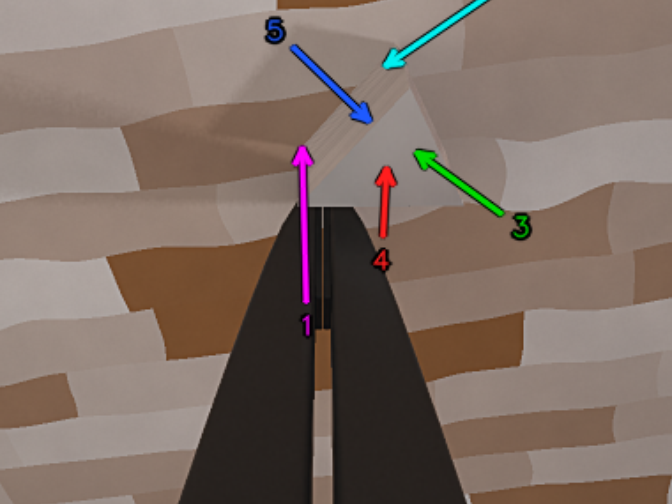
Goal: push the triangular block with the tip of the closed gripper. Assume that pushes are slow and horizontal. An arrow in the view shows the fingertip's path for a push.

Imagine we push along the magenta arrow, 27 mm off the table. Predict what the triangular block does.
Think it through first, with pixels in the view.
The push goes from (306, 301) to (302, 149).
In the view, it goes mostly up.
The center of mass is at (384, 139). Projected to the push's height, it's at (388, 159).
The push's line passes left of the center of mass.
Pushing up, left of the center of mass, turns it clockwise.
Answer: It slides, and turns clockwise by about 45° (seen from above).
